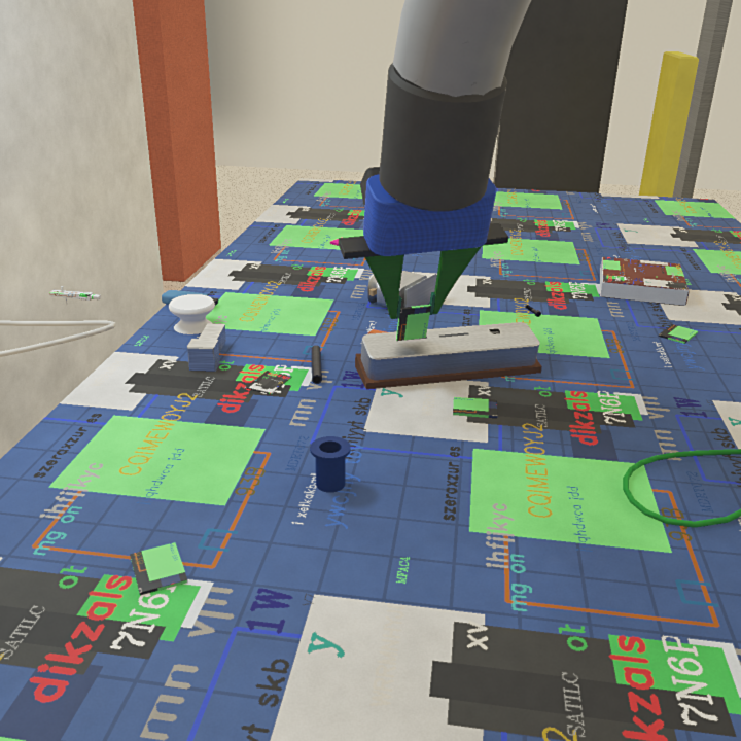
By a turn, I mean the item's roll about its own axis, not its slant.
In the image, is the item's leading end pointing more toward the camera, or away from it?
away

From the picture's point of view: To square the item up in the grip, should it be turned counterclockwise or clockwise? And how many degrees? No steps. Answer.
0°

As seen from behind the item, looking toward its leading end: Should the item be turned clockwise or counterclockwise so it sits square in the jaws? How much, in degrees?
0°
